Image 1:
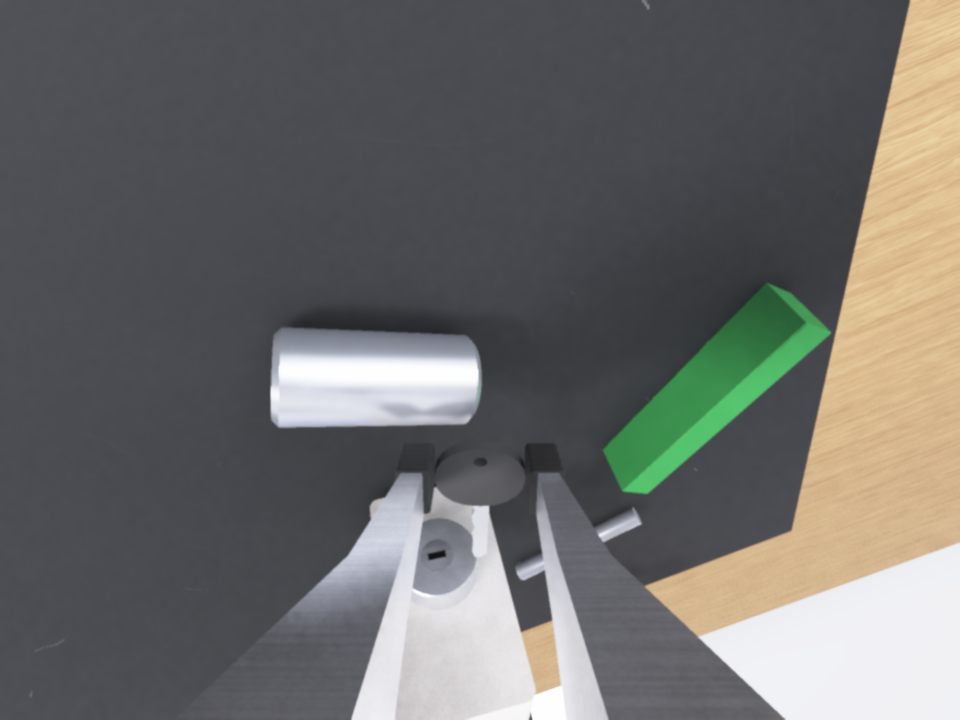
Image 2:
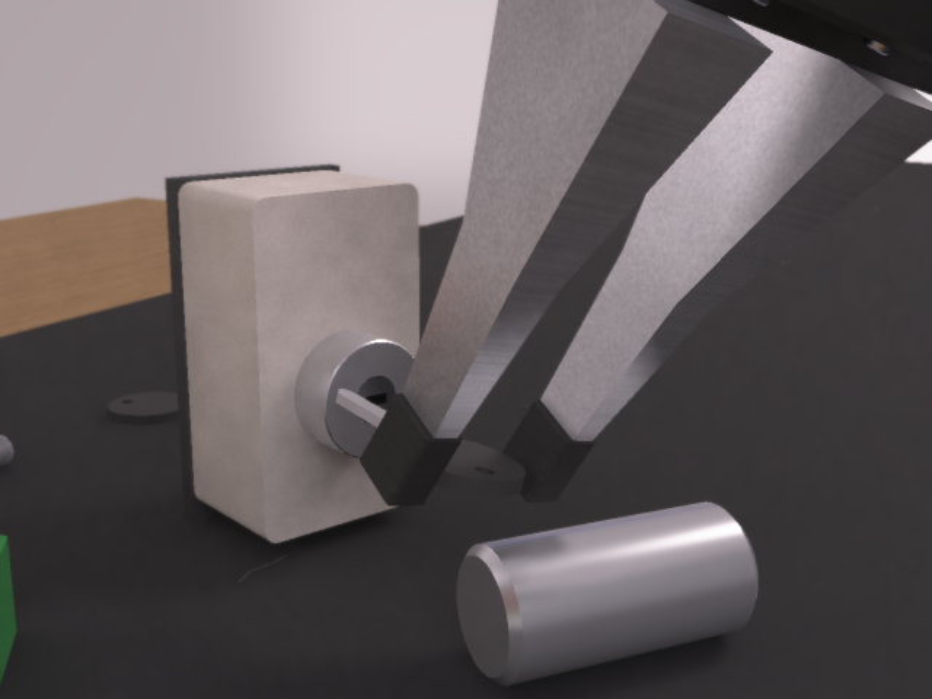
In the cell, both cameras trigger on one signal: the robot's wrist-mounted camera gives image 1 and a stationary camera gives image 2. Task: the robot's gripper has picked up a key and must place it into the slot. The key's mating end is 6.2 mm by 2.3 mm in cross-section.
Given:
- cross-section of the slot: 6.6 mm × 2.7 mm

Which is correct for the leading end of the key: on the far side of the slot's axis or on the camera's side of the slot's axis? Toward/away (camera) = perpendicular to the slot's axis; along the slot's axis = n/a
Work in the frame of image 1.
Camera's side

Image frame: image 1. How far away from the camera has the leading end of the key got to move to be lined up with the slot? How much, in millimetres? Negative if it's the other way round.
4.2

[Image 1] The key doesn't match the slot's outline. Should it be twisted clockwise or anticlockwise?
anticlockwise

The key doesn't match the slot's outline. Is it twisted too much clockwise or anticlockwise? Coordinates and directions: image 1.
clockwise

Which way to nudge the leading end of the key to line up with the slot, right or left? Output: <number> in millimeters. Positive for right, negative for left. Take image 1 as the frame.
-14.7

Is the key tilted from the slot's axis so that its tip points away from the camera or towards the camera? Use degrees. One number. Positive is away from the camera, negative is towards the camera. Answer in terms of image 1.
-5.3

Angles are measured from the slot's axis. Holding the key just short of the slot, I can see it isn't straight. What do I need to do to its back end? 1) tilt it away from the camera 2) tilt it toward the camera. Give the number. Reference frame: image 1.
2

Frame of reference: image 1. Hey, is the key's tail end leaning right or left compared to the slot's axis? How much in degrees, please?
Right, 2.2°
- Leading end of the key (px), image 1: x=477, y=554
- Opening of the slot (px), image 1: x=436, y=555
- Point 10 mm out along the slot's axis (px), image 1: x=435, y=542
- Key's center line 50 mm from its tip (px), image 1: x=480, y=464
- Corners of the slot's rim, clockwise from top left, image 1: x=427, y=553, x=445, y=549, x=446, y=556, x=428, y=560
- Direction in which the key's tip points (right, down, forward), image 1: [-0.02, 0.77, 0.64]
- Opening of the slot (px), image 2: x=375, y=400
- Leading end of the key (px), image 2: x=341, y=393
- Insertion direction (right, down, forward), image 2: [-0.64, -0.20, 0.74]
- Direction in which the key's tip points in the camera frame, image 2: [-0.60, -0.29, 0.74]
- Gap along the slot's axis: 6.1 mm
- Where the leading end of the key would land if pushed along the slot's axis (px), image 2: x=326, y=387
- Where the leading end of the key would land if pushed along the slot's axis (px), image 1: x=477, y=561

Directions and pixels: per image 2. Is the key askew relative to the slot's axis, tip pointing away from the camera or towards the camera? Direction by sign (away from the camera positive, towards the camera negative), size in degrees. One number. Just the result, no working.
0.1

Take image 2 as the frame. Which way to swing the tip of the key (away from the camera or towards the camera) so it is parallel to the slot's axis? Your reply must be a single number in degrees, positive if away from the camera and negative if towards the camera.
-0.1
